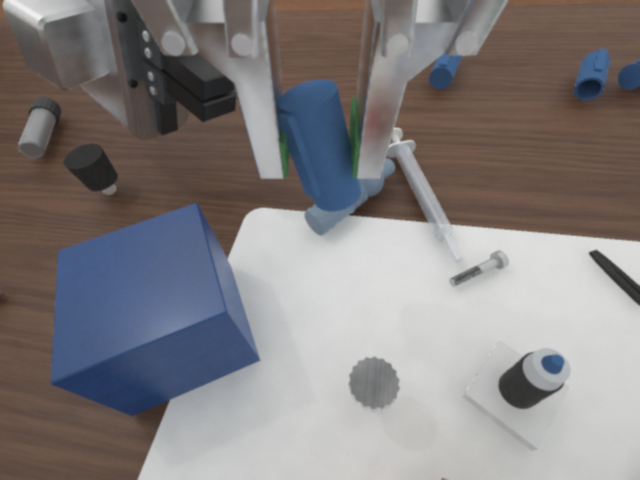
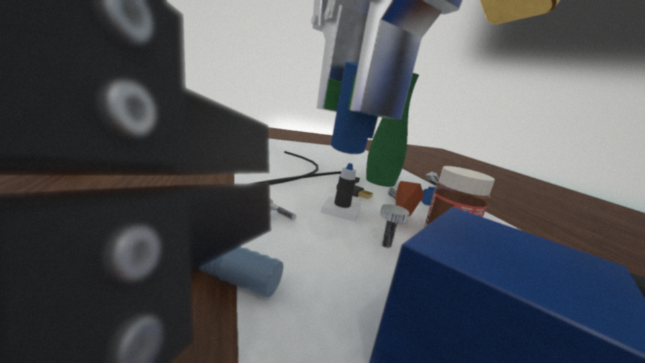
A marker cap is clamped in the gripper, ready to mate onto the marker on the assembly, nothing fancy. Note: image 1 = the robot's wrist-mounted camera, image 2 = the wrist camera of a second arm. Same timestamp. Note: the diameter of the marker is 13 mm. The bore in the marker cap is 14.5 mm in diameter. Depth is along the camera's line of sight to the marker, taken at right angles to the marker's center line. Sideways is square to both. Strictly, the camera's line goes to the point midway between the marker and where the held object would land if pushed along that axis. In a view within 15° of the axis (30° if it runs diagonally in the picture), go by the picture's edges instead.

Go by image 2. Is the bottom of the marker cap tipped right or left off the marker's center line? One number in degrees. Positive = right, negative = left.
-1
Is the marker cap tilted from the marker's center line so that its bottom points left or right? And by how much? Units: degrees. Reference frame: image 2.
Left, 1°
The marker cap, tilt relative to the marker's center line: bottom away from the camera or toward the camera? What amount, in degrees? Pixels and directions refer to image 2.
Away, 11°
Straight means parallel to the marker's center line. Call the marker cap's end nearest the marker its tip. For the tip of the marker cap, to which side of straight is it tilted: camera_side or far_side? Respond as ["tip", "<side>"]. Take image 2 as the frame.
["tip", "far_side"]
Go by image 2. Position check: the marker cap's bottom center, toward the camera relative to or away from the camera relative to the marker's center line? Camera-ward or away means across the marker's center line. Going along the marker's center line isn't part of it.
Toward
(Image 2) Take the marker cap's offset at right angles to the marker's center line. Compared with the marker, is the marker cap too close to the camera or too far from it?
Too close
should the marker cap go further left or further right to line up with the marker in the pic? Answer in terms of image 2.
further right
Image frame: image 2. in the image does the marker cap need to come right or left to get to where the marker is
right
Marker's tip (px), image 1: (558, 360)
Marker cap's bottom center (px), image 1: (337, 195)
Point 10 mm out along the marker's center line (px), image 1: (572, 349)
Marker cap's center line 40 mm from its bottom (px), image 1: (307, 94)
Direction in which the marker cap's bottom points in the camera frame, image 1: [0.26, 0.65, 0.71]
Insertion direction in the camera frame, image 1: [0.09, 0.59, 0.80]
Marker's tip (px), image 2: (350, 163)
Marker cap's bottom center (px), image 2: (347, 147)
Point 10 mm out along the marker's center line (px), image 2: (352, 152)
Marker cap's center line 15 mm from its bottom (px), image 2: (353, 119)
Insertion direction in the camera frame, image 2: [-0.16, 0.94, 0.29]
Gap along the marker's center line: 27.2 mm
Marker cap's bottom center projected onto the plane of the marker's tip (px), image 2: (338, 196)
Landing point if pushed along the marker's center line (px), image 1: (340, 238)
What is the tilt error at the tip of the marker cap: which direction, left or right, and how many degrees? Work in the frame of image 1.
Right, 11°
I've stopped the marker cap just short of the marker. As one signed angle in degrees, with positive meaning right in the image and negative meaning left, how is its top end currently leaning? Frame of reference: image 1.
-11°
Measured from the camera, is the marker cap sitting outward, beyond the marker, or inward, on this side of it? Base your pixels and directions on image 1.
Outward
